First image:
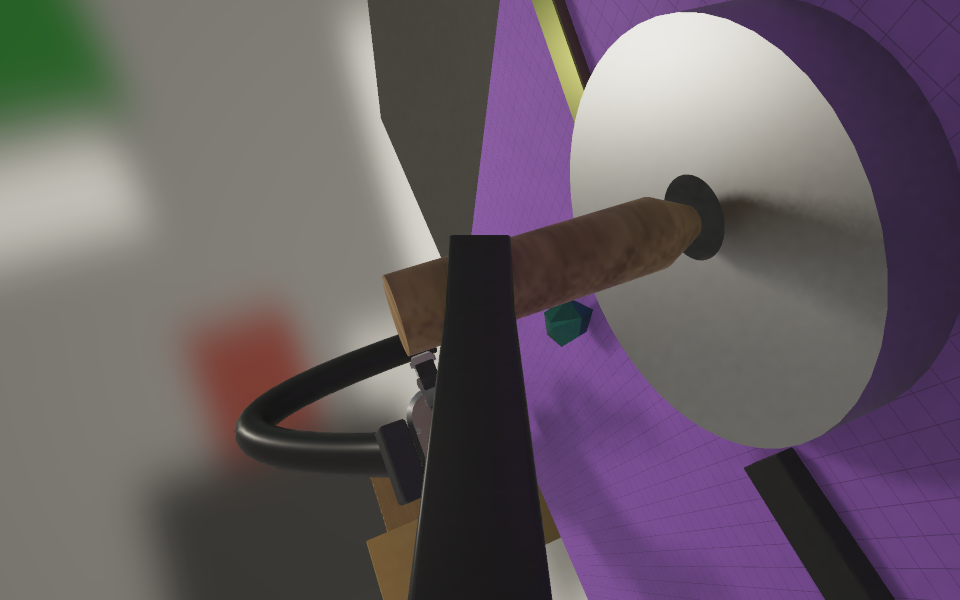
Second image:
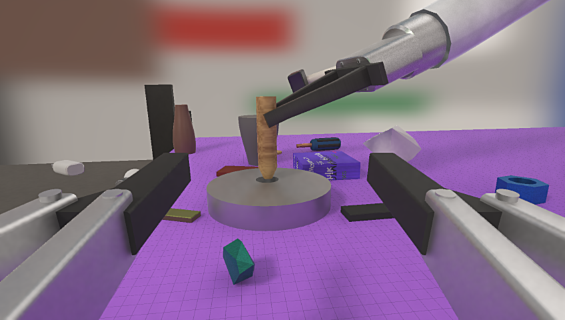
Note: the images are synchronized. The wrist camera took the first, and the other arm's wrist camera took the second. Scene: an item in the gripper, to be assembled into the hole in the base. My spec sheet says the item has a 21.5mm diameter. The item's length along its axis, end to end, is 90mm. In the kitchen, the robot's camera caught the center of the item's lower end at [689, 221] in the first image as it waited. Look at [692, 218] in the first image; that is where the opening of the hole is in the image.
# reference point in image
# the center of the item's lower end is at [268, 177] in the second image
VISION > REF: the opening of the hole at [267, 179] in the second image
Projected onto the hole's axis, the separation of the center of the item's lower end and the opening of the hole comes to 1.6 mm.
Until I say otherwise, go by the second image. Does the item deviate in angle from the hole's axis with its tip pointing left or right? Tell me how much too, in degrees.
0°
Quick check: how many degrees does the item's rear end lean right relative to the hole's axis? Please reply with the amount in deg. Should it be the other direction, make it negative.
0
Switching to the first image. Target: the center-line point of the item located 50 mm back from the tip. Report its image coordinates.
[536, 270]
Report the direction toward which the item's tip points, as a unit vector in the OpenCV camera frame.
[0.92, -0.30, 0.24]
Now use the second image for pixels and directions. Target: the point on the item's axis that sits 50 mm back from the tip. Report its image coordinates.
[266, 133]
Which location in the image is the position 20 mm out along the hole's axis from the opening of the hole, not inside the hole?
[266, 162]
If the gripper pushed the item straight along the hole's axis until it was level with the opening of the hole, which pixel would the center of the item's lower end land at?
[268, 179]
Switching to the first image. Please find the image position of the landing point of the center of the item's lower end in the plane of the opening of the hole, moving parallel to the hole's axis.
[694, 220]
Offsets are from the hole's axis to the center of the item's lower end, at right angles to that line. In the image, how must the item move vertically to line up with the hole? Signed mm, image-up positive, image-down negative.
+0.8 mm
